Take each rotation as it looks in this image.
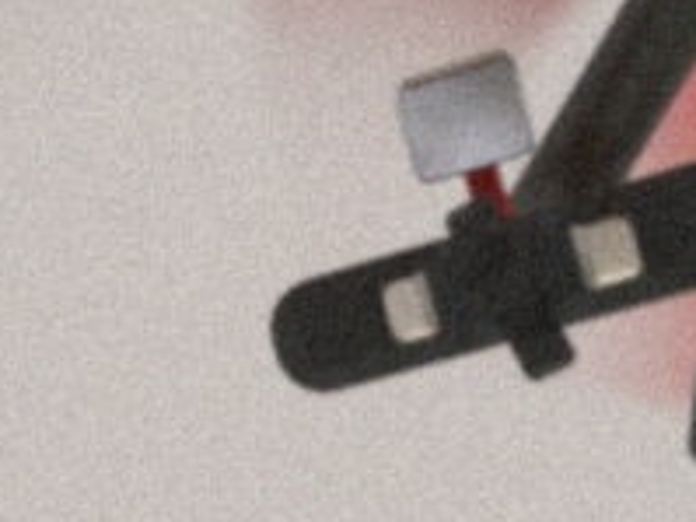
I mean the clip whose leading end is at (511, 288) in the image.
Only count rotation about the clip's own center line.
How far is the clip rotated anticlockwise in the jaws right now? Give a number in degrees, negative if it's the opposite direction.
12
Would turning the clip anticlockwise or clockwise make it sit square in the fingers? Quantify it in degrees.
12° clockwise
